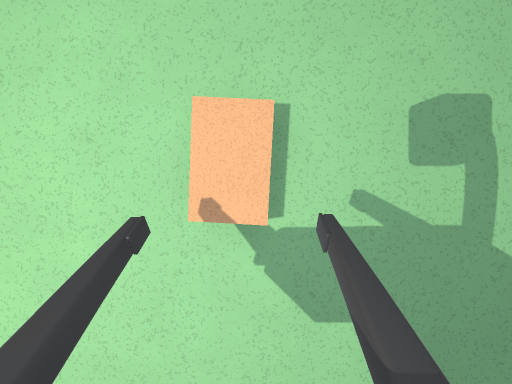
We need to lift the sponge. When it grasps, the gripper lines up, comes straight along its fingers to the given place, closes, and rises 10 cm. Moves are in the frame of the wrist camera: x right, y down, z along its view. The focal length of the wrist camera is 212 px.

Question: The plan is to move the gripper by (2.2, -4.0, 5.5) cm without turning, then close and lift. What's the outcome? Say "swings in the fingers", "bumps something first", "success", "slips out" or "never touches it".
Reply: bumps something first

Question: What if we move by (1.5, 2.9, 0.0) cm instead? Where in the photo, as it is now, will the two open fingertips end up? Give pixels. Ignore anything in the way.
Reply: (174, 278) and (344, 276)

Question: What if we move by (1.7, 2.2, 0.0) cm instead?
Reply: (178, 264) and (348, 262)

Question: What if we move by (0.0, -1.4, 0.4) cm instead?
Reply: (152, 197) and (315, 195)

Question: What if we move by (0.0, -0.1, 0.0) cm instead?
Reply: (147, 221) and (317, 219)
